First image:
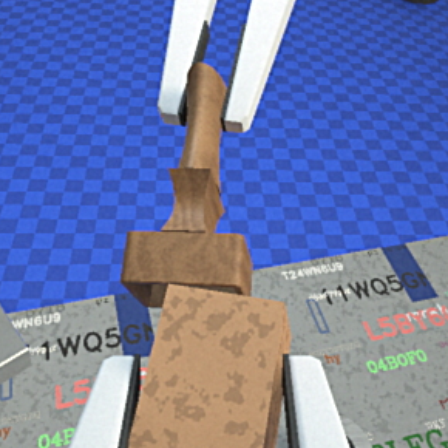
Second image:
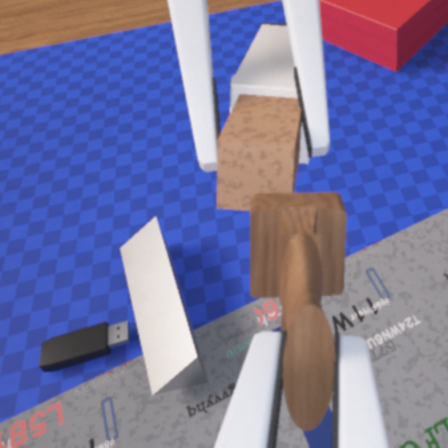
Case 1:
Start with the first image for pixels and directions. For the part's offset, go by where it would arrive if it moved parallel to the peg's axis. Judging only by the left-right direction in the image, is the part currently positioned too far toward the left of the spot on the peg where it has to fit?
Yes
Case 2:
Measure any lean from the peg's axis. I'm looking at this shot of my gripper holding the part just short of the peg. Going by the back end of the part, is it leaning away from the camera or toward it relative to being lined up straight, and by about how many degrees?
Toward the camera, 4°
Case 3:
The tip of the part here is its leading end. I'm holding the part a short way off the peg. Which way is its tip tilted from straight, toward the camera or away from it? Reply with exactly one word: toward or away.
away
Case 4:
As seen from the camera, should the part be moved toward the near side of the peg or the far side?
near
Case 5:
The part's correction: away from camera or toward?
Toward the camera.
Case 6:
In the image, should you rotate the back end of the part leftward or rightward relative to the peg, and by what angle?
Rightward, 8°
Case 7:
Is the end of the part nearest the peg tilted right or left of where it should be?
right
